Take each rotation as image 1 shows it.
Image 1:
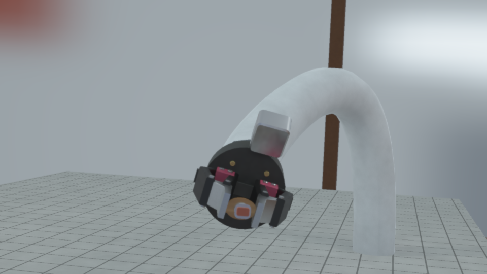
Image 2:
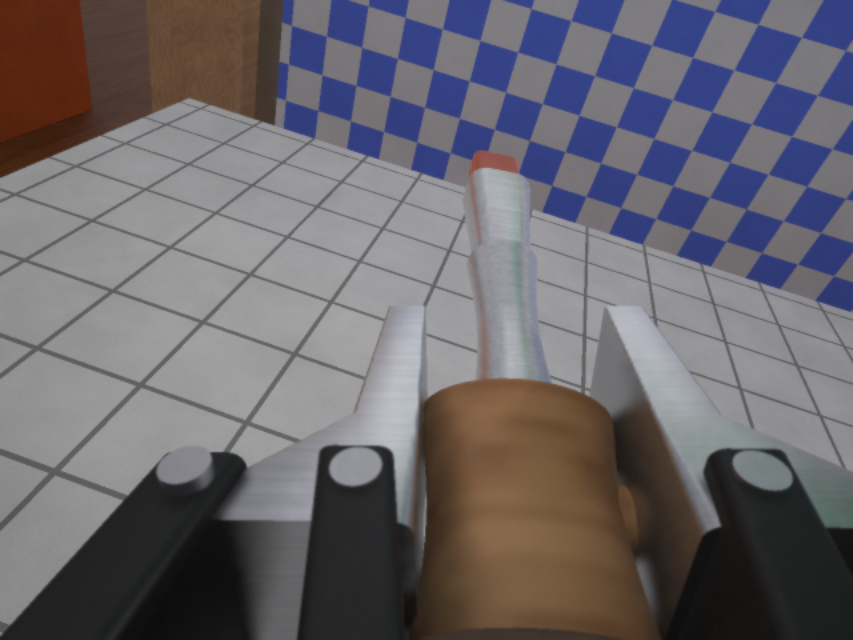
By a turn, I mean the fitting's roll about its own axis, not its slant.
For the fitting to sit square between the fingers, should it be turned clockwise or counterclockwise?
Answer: clockwise
